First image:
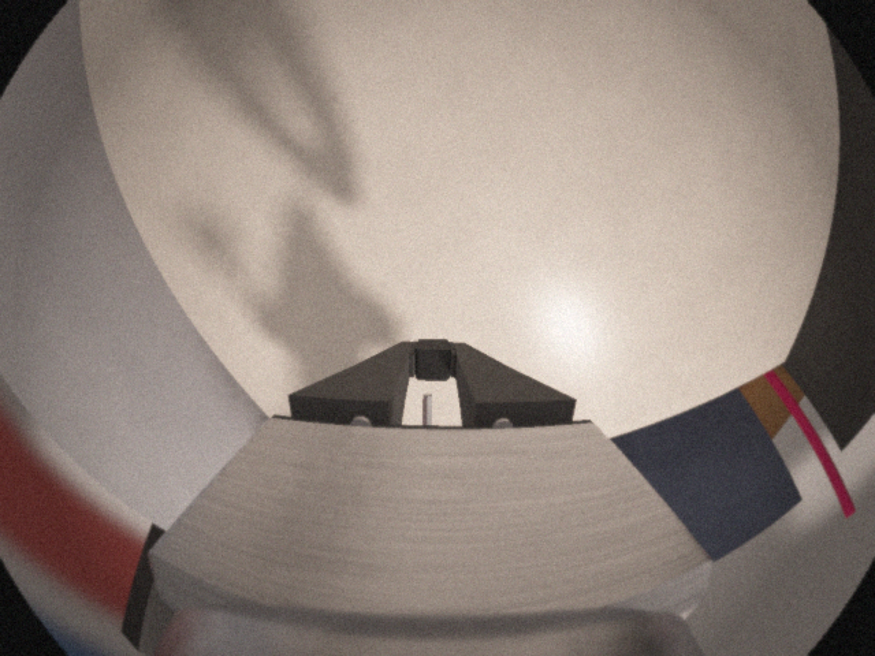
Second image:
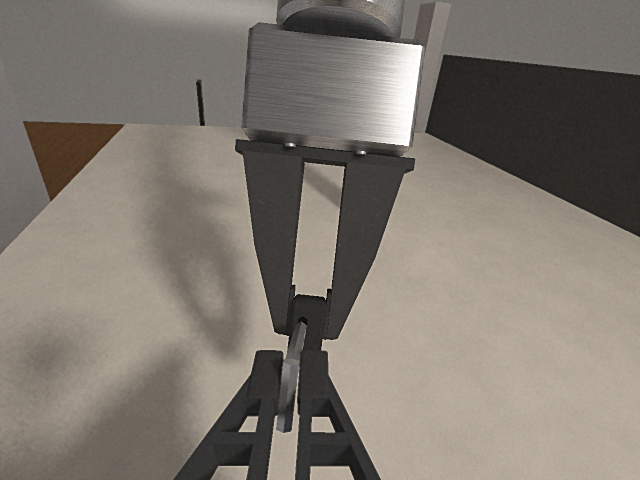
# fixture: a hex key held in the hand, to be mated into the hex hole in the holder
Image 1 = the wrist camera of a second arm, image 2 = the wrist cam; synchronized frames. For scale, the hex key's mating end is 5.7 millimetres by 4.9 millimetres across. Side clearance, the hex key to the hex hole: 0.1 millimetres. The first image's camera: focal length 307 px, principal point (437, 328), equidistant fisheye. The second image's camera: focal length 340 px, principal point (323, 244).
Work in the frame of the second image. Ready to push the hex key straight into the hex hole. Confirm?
Yes. It's lined up and straight, so push it straight in.
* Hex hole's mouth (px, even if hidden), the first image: (427, 375)
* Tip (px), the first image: (427, 394)
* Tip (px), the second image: (301, 327)
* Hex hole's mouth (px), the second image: (302, 322)
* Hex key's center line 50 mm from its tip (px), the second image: (291, 367)
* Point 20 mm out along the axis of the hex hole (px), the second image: (299, 333)
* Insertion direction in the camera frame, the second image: [0.00, -0.02, 1.00]
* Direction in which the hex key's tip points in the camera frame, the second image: [0.00, -0.01, 1.00]
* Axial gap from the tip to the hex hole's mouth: 10.2 mm
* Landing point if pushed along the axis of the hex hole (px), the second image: (302, 322)
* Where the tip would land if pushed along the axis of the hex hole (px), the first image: (427, 375)
